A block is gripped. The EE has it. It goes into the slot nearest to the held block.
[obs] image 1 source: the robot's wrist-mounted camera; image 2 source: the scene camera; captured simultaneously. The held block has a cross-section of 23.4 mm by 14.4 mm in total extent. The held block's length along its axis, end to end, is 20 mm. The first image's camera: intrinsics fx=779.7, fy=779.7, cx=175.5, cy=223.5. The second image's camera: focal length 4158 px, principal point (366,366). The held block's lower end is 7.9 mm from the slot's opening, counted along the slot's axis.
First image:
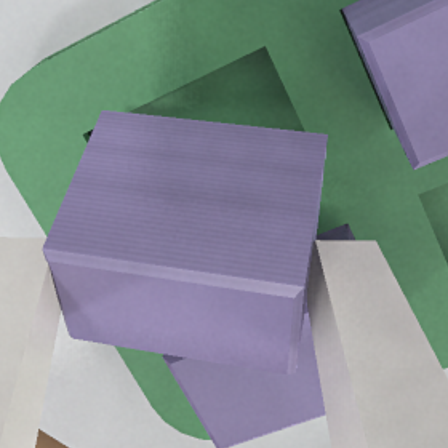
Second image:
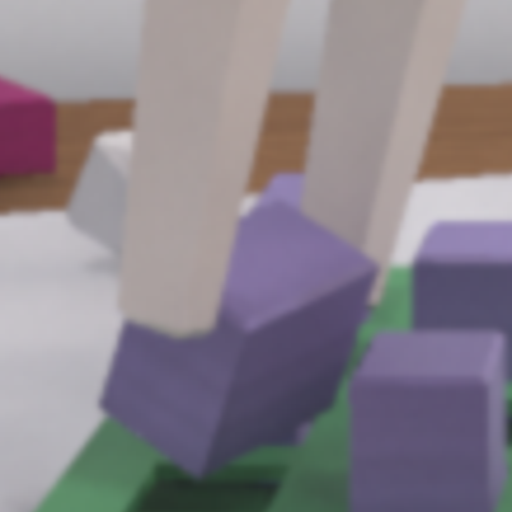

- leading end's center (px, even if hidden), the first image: (215,166)
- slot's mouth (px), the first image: (199,147)
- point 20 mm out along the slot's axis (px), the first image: (182,213)
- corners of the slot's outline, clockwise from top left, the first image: (82,134), (265,45), (318,160), (141,237)
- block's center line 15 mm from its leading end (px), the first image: (185,274)
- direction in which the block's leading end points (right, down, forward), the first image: [0.23, -0.75, 0.62]
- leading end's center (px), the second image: (214,413)
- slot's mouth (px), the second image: (207,490)
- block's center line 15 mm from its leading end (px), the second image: (251,299)
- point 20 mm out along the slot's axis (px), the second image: (203,307)
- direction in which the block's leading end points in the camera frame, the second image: [-0.27, 0.80, 0.53]
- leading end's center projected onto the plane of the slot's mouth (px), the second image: (216,485)
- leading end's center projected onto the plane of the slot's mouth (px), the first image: (219,143)
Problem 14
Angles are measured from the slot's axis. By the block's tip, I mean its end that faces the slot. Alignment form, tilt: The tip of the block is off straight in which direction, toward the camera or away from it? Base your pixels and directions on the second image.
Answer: The tip is off straight by 22° away from the camera.
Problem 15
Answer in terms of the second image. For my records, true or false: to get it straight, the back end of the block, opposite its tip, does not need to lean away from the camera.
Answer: False
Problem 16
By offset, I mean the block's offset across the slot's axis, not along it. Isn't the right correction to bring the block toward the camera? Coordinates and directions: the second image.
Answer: Yes
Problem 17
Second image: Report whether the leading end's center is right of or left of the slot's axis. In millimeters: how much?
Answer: 1 mm right
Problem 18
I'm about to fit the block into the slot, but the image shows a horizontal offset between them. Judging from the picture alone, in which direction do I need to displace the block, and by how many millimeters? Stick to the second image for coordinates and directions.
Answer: Left, 1 mm.
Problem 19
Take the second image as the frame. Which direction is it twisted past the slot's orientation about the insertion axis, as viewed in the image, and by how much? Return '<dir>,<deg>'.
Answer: clockwise,28
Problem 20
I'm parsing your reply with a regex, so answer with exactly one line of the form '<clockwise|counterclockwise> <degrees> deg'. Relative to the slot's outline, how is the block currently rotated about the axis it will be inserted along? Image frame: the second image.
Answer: clockwise 28 deg
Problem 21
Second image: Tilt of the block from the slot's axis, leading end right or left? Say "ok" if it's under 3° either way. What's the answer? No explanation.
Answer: left
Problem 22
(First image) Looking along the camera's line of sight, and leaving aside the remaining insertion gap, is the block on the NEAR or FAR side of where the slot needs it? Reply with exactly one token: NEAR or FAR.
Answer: NEAR
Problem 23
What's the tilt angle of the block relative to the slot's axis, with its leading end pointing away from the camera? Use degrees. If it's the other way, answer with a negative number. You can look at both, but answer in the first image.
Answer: -26
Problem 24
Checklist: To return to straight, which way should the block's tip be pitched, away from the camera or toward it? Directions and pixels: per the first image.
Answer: The tip should be pitched 26° away from the camera.
